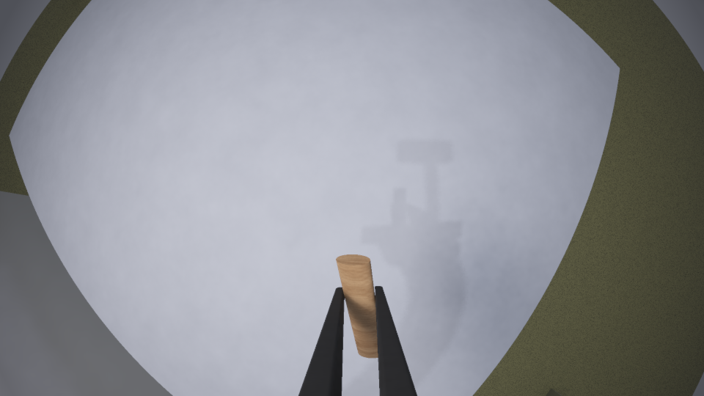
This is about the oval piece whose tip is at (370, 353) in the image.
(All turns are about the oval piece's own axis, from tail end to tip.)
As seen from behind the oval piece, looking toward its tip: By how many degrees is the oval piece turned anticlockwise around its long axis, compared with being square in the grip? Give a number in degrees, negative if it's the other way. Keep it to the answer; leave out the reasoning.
-12.2

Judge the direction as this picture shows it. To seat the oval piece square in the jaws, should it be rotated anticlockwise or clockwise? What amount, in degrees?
12.2° anticlockwise

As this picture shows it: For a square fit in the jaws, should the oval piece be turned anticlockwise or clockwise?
Anticlockwise

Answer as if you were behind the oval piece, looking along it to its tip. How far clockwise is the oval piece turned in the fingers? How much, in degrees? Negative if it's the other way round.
12.2
